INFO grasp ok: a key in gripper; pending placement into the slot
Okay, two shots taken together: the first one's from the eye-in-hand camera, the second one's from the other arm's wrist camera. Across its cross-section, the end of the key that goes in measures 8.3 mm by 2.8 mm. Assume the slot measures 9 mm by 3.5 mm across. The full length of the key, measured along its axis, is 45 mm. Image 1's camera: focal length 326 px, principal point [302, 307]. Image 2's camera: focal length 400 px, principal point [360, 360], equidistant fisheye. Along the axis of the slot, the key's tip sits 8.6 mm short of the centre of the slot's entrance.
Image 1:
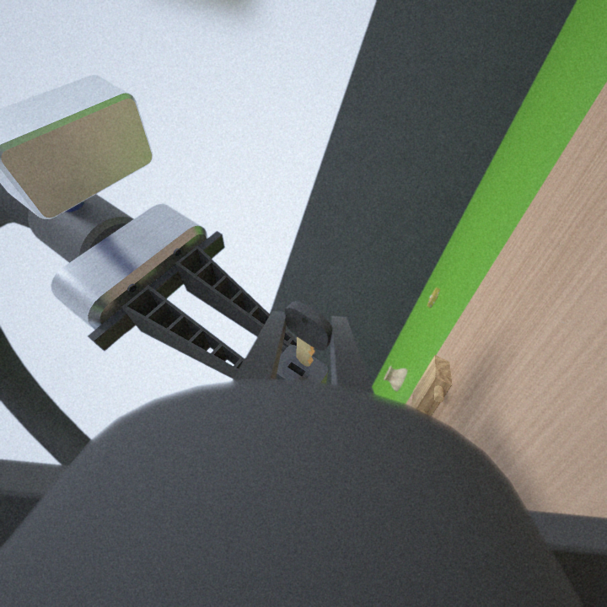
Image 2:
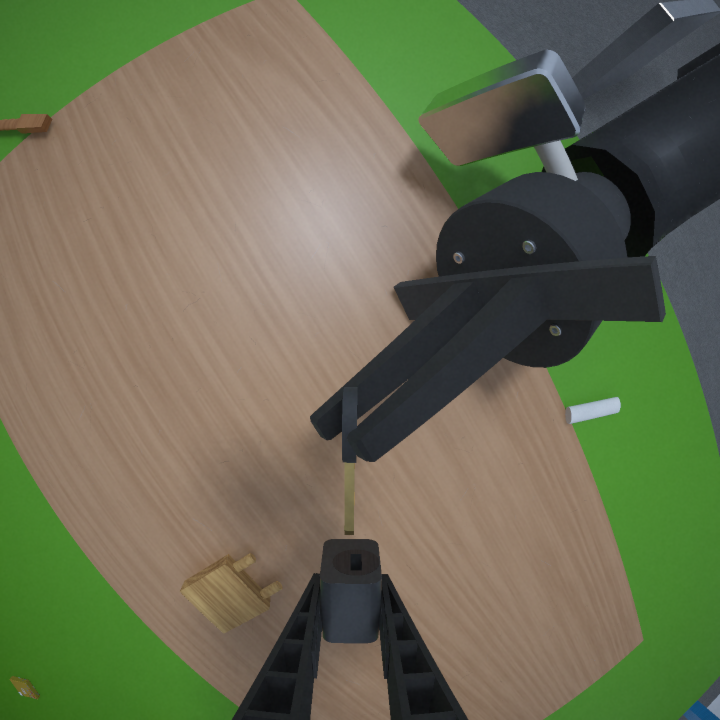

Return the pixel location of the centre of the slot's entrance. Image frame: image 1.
[296, 369]

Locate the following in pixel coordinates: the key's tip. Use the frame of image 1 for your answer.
[304, 362]

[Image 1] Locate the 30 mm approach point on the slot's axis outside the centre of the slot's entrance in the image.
[295, 339]

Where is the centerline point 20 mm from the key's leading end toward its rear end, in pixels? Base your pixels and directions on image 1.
[306, 343]

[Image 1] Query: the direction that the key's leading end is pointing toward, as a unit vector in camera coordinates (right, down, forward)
[-0.03, 0.54, 0.84]

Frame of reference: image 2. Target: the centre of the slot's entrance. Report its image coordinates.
[356, 561]

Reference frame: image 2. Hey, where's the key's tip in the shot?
[349, 532]

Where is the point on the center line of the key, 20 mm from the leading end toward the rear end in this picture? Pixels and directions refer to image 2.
[349, 472]

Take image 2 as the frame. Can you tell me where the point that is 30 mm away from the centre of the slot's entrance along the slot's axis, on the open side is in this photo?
[357, 474]

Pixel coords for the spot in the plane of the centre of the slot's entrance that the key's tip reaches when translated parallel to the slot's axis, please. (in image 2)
[349, 555]

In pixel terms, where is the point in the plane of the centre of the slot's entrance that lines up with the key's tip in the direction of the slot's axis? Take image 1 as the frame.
[304, 369]

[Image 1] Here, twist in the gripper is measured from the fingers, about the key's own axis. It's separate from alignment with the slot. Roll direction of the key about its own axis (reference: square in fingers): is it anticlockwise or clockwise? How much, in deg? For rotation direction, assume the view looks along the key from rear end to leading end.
31.4° clockwise

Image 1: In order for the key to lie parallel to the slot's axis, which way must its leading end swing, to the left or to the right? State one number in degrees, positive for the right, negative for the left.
+2.1

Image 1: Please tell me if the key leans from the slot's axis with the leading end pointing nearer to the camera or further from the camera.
further

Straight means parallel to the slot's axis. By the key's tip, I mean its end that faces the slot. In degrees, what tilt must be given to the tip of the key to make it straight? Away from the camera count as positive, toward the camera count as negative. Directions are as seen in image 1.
-1.8°

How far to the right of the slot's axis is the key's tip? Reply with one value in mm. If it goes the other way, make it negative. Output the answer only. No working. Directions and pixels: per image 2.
-2.1
